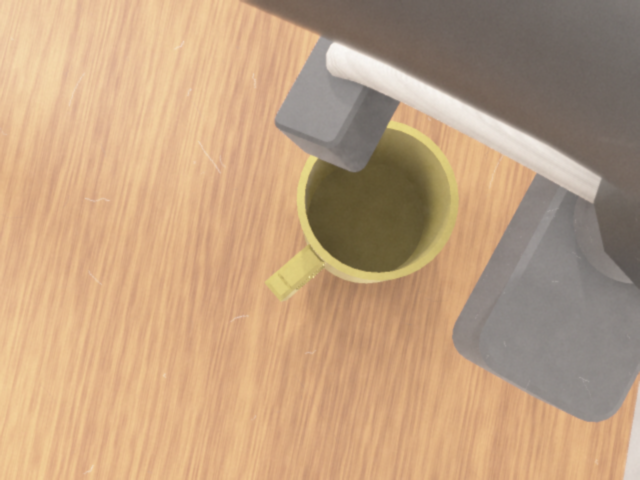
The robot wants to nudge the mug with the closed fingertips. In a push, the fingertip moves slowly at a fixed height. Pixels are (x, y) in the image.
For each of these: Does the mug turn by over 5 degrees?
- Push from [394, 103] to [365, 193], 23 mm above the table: No.
